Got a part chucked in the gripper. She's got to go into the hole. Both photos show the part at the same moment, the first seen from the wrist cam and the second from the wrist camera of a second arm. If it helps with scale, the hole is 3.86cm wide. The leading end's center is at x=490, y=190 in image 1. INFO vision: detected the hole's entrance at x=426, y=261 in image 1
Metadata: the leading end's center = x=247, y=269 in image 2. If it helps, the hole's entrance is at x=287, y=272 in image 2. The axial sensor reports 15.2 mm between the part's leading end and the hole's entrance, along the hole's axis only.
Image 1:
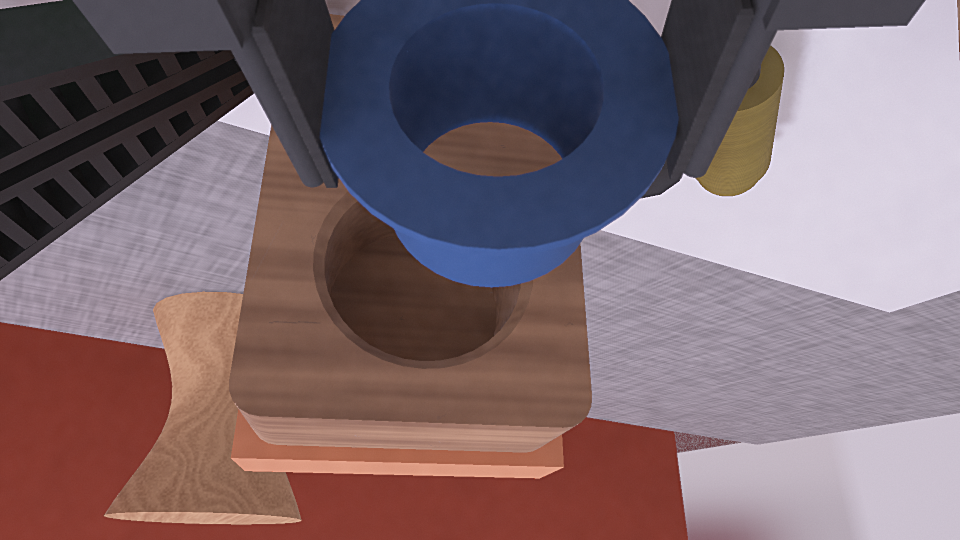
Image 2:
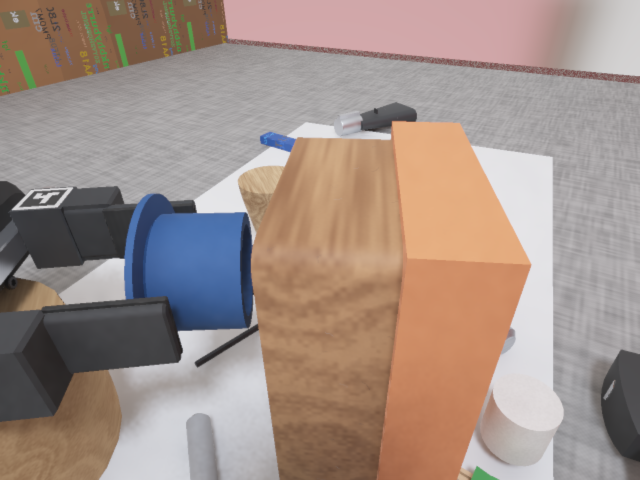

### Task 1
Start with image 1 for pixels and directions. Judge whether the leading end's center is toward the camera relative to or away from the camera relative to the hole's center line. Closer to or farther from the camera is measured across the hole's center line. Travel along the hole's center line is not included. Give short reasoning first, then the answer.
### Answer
Image 1: leading end at x=490, y=190, hole at x=426, y=261
Image 2: leading end at x=247, y=269, hole at x=287, y=272
Let g be the gap along the axis, d the offset away from image 1's camera, and s the offset to the right in image 1
s ≈ 7.3 mm
In image 1 it looks 15.1 mm out along the axis: 0.43 g + 0.9 d - 0.06 s = 15.1
In image 2 it looks 12.9 mm out along the axis: 0.99 g - 0.14 d - 0.1 s = 12.9
Solving: g = 15.2 mm, d = 10.0 mm
So: Away
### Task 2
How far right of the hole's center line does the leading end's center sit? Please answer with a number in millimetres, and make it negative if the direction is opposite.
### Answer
7.3
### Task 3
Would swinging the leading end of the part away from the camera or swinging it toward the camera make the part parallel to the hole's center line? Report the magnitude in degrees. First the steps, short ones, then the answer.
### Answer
If it were straight, the part would be seen about 33° from end-on
It's seen about 30° from end-on
Its back end leans 33 - 30 = 3° toward the camera, so its leading end points away from the camera
So: Toward, 3°
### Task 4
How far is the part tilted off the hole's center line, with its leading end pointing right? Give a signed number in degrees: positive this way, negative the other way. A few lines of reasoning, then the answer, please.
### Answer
Leading end at x=490, y=190
20 mm back along its center line: x=494, y=123
If it were straight, that would be at x=516, y=122
The difference has a component of 20.9 px left
At about 6.61 px/mm, that's 20.9 / 6.61 = 3.2 mm
Its back end leans asin(3.2 / 20) = 9° that way, so its leading end points right
So: 9
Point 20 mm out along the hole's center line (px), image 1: x=439, y=210
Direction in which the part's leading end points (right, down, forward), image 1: [0.00, 0.40, 0.92]
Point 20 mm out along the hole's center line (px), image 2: x=221, y=268
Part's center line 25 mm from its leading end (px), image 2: x=169, y=272
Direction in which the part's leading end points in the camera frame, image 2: [1.00, -0.03, 0.06]
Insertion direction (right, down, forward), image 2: [0.99, 0.05, -0.10]
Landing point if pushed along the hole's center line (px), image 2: x=294, y=272
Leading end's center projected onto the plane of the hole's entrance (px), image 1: x=475, y=229
